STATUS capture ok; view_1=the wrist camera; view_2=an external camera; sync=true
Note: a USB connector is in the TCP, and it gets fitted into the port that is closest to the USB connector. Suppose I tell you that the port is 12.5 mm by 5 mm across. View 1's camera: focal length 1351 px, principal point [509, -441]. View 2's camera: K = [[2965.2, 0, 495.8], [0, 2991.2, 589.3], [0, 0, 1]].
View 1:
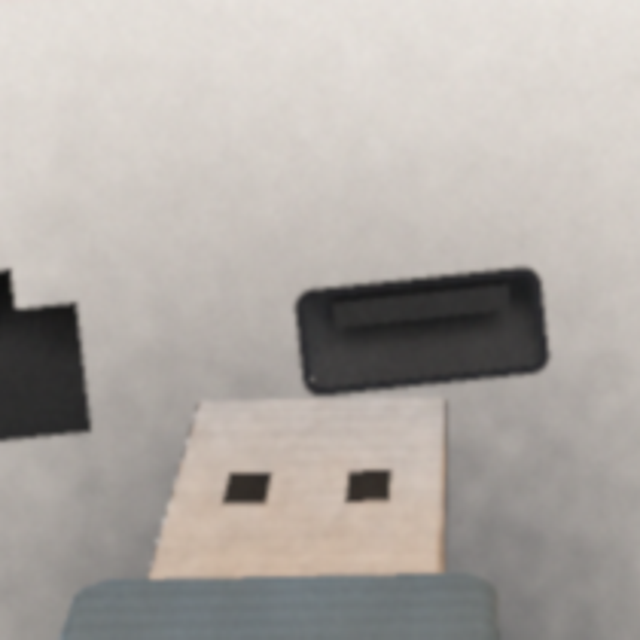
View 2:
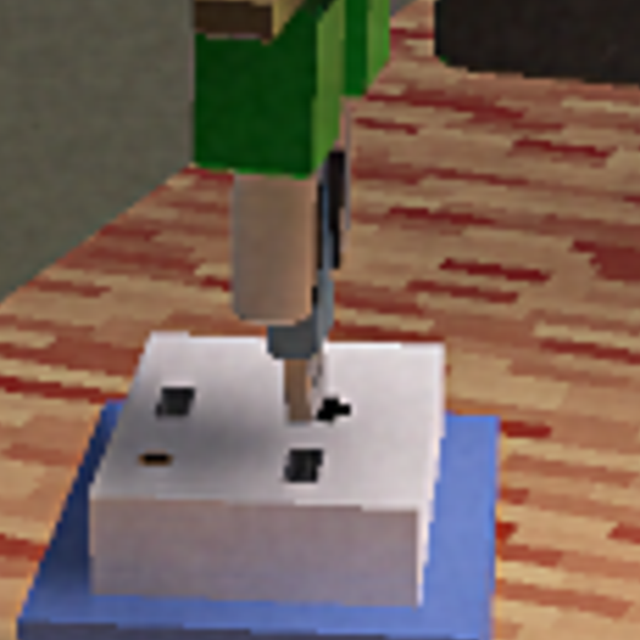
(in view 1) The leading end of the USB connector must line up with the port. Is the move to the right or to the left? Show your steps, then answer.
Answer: Tip at [323, 439], port at [422, 331]
Gap along the axis ≈ 8.1 mm
Pushed straight in, it lands at [342, 337]
Its miss has a component of 78.1 px to the left
Scale that way ≈ 18.5 px/mm
Offset = 78.1 / 18.5 = 4.2 mm
Answer: right
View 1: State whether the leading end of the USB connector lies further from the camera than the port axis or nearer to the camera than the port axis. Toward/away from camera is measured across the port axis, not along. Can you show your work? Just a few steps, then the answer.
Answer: View 1: tip at [323, 439], port at [422, 331]
View 2: tip at [306, 409], port at [303, 465]
Let g be the gap along the axis, d the offset away from view 1's camera, and s the offset to the right in view 1
s ≈ -4.2 mm
In view 1 it looks 4.8 mm out along the axis: 0.52 g + 0.85 d + 0.04 s = 4.8
In view 2 it looks 9.2 mm out along the axis: 0.92 g + 0.13 d - 0.38 s = 9.2
Solving: g = 8.1 mm, d = 0.9 mm
Answer: further
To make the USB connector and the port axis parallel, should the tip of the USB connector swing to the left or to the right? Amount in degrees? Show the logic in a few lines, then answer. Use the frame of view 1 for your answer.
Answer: Tip at [323, 439]
10 mm back along its center line: [295, 620]
If it were straight, that would be at [291, 606]
The difference has a component of 5.9 px to the right
At about 24.6 px/mm, that's 5.9 / 24.6 = 0.2 mm
Its rear end leans asin(0.2 / 10) = 1° that way, so its tip points to the left
Answer: right, 1°
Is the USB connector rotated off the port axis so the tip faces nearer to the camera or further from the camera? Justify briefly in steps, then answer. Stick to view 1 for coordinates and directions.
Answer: Tip at [323, 439]
10 mm back along its center line: [295, 620]
If it were straight, that would be at [291, 606]
The difference has a component of 13.0 px further from the camera
At about 24.02 px/mm, that's 13.0 / 24.02 = 0.5 mm
Its rear end leans asin(0.5 / 10) = 3° that way, so its tip points nearer to the camera
Answer: nearer
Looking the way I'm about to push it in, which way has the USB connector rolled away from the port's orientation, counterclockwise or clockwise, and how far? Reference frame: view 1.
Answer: Clockwise, 6°.
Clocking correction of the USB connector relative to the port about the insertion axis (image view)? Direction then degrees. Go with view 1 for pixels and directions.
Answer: CCW 6 deg
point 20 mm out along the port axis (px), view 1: [393, 637]
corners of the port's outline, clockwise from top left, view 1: [302, 298], [532, 274], [541, 364], [312, 388]
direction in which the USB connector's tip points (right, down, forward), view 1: [-0.02, -0.09, 1.00]
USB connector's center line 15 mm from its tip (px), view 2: [301, 323]
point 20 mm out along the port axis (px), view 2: [303, 350]
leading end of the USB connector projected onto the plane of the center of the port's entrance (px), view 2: [306, 454]
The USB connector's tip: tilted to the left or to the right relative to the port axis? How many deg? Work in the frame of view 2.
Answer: right, 3°
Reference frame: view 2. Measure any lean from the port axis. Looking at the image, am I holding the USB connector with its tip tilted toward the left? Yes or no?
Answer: No
